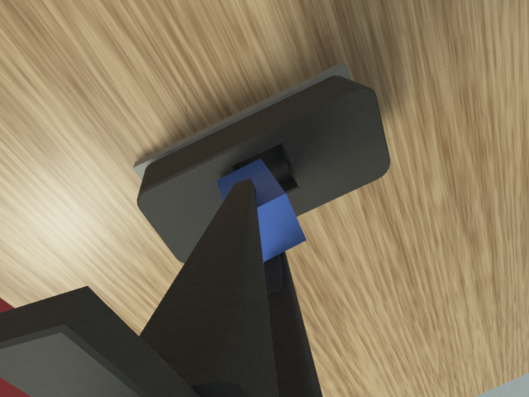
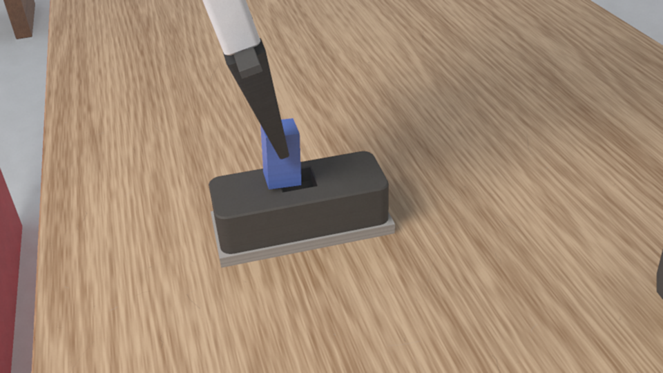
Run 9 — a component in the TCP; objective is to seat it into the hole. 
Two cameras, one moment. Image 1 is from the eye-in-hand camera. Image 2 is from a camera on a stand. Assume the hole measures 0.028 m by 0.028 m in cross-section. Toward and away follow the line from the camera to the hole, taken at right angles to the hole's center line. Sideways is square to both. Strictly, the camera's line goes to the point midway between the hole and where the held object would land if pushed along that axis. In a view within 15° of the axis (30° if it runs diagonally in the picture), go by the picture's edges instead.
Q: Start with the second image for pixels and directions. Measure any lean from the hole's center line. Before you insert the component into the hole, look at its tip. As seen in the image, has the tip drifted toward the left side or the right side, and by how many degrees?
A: The left side, 3 degrees
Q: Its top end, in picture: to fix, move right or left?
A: left
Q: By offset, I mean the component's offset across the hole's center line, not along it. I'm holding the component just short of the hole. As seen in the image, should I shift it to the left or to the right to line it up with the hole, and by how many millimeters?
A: To the right, 12 mm
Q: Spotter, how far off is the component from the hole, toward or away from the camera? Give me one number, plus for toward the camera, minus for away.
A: +2 mm
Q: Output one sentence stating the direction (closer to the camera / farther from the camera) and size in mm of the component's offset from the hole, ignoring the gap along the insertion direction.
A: The component is 2 mm closer to the camera.
